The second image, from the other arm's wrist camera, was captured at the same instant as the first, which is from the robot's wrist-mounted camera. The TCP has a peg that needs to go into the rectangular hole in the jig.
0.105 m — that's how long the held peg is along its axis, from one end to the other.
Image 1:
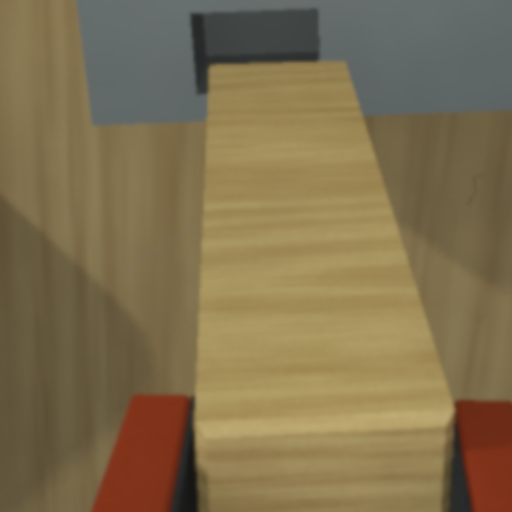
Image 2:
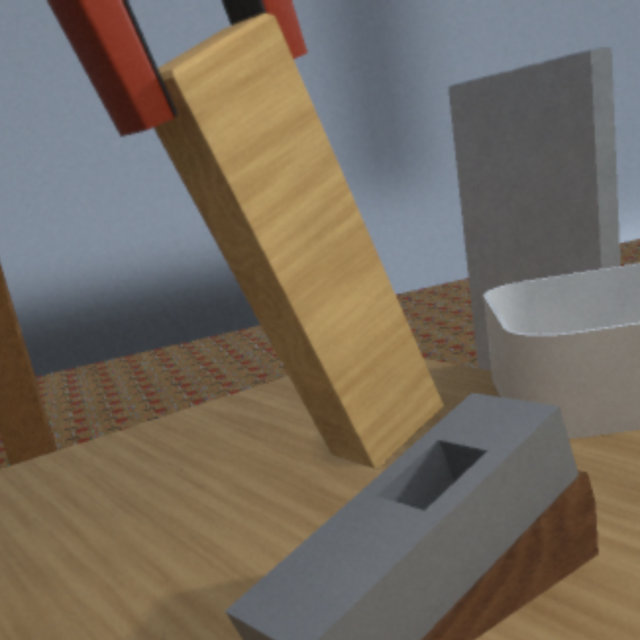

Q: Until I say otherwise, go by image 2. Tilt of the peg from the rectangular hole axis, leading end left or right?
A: Right

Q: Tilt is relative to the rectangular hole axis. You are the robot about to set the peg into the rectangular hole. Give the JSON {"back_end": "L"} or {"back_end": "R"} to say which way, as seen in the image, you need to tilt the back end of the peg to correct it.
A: {"back_end": "R"}

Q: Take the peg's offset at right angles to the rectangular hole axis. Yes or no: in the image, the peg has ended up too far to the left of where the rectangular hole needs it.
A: Yes

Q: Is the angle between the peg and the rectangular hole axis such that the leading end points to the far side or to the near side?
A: Far side

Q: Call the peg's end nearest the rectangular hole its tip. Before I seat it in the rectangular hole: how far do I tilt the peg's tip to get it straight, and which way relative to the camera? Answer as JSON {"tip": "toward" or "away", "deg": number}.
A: {"tip": "toward", "deg": 3}

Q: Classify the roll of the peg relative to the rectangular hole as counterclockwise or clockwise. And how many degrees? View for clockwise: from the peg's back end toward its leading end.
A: Clockwise, 2°

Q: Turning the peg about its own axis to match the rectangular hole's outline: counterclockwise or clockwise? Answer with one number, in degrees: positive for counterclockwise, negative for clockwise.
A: +2
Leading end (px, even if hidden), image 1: (277,103)
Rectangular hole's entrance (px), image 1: (256,52)
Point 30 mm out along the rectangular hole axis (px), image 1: (249,108)
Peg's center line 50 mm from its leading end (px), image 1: (293,229)
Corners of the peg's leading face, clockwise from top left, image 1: (215,67), (338,64), (338,138), (218,142)
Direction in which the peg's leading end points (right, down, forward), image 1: [-0.05, -0.34, 0.94]
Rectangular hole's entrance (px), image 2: (431,473)
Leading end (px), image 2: (388,433)
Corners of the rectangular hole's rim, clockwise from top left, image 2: (376,495), (438,439), (488,450), (424,510)
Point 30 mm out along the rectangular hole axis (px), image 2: (397,384)
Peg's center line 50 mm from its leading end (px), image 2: (311,276)
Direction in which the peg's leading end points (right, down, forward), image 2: [0.40, 0.74, 0.53]
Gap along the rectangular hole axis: 16.3 mm
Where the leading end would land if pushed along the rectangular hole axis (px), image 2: (407,479)
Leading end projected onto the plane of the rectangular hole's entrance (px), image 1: (279,73)

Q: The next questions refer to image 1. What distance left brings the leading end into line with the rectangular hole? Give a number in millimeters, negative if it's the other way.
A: +5.5

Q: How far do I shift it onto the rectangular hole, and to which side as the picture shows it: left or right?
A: 5.5 mm to the left

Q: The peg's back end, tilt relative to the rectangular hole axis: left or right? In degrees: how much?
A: Right, 4°

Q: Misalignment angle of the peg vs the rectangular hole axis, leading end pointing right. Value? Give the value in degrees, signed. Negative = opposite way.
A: -4
